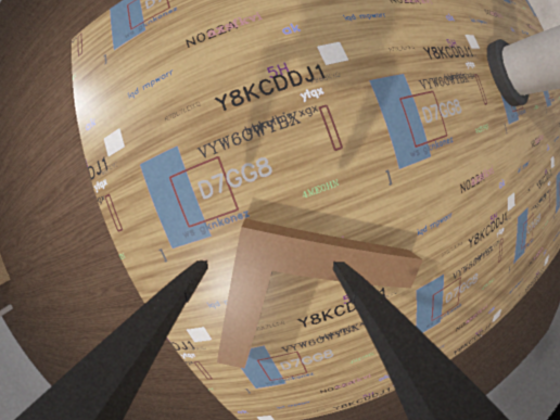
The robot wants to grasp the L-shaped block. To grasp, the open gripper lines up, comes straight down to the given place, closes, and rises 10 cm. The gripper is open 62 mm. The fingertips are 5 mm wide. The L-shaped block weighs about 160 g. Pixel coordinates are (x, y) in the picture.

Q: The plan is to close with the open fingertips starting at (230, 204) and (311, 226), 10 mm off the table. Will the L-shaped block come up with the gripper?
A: No.
